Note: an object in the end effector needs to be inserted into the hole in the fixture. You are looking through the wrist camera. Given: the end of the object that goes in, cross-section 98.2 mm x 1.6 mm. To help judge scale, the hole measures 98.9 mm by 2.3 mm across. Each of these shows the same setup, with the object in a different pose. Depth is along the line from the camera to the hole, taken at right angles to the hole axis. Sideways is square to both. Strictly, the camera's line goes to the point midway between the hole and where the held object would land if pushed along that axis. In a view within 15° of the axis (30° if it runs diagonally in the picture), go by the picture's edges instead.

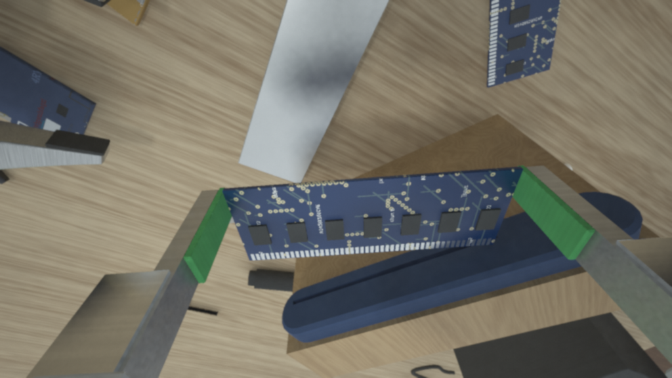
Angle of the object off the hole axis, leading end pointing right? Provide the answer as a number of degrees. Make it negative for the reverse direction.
-22.8
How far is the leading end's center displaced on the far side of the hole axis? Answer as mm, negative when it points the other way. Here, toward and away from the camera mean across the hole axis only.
-3
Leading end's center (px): (369, 251)
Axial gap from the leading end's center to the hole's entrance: 21 mm

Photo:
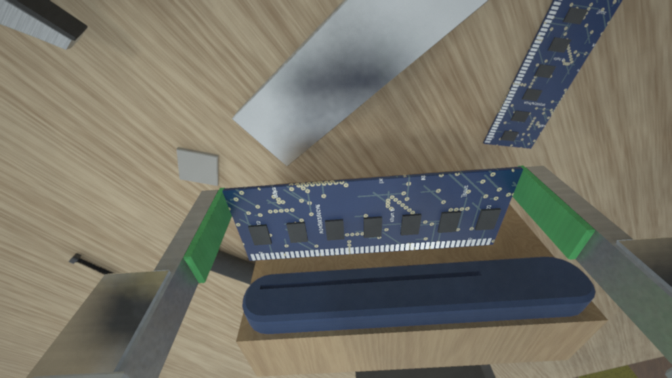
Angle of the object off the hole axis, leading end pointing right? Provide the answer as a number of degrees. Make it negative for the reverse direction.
0.0
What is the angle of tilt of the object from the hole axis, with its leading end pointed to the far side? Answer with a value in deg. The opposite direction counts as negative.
0.0
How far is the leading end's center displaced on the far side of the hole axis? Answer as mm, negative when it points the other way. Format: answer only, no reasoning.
0
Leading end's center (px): (369, 251)
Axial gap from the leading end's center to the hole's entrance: 19 mm

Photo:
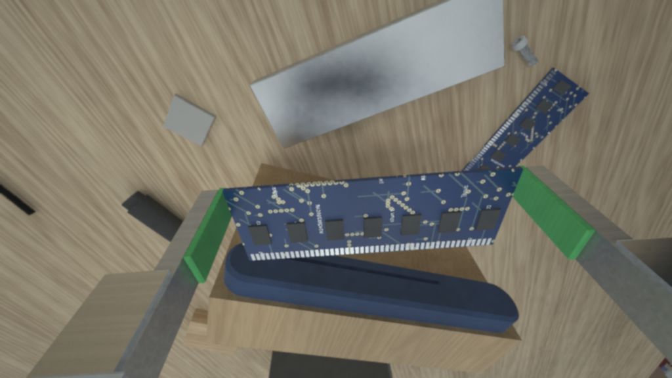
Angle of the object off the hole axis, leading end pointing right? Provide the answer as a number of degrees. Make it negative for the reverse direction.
17.2
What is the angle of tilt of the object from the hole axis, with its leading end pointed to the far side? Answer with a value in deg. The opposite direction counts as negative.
11.3
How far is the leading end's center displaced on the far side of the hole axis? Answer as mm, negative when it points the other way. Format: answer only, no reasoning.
-10
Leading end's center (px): (369, 251)
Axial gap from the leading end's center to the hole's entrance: 24 mm
